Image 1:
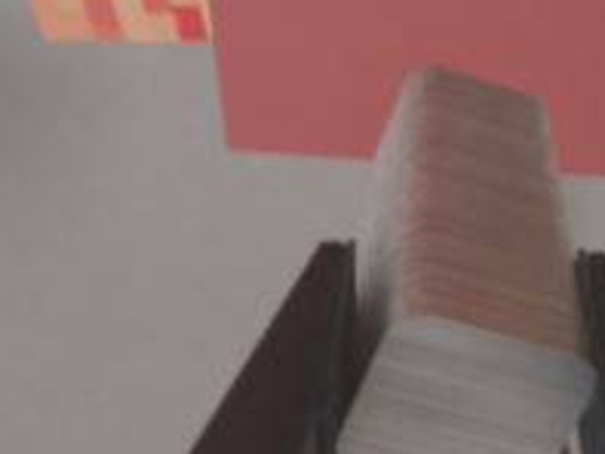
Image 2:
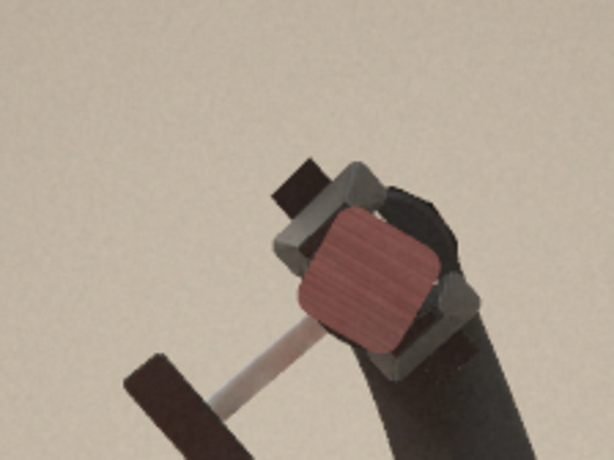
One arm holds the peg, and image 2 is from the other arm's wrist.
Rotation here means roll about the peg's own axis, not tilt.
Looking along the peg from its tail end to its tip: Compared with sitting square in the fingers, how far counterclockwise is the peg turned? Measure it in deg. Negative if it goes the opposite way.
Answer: -18

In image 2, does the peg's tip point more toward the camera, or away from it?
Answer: toward

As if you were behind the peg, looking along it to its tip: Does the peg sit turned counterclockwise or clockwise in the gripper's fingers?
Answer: clockwise

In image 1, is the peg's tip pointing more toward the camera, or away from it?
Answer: away
